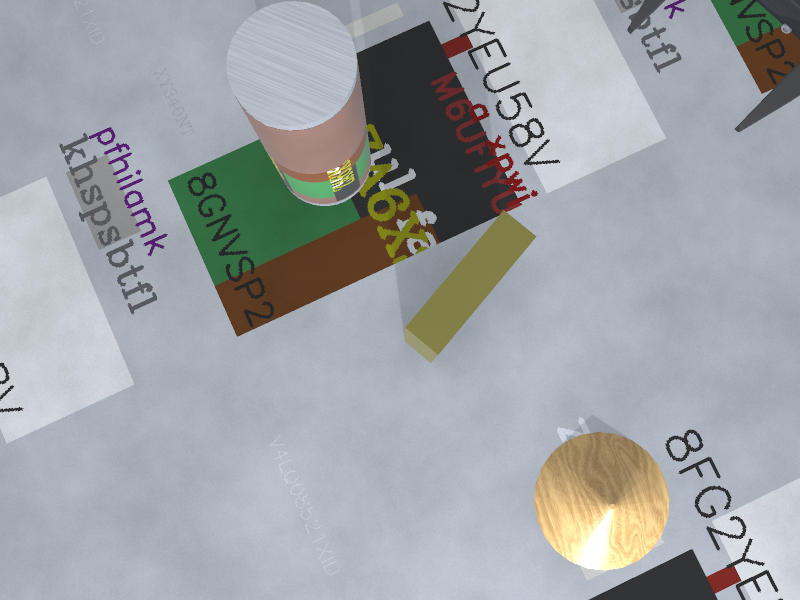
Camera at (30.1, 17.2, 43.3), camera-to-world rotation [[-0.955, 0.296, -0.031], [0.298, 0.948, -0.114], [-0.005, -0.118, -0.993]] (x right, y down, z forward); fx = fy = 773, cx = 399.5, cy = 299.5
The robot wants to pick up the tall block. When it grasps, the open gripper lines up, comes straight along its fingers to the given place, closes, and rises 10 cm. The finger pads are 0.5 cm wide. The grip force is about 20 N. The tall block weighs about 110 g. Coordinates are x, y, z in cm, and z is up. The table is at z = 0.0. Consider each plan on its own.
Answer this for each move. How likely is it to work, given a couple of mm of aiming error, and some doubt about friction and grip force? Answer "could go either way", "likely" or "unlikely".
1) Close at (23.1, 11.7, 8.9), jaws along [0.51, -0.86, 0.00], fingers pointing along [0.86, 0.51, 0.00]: could go either way
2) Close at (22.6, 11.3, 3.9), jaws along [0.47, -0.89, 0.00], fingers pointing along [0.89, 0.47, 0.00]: unlikely
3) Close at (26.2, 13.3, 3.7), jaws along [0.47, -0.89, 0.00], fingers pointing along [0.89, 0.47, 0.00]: likely
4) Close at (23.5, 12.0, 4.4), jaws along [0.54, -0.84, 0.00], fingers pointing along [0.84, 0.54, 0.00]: likely
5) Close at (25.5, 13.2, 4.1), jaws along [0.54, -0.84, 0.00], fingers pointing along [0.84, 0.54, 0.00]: likely
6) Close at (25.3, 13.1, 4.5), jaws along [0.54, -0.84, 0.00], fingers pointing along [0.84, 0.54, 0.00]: likely
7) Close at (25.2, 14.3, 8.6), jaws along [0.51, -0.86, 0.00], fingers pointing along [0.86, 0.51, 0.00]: likely
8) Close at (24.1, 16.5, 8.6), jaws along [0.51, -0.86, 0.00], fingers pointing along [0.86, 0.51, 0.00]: unlikely
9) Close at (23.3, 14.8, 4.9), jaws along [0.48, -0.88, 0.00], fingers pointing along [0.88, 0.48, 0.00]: unlikely
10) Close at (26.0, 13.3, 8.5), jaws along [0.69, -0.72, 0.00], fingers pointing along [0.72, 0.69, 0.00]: likely
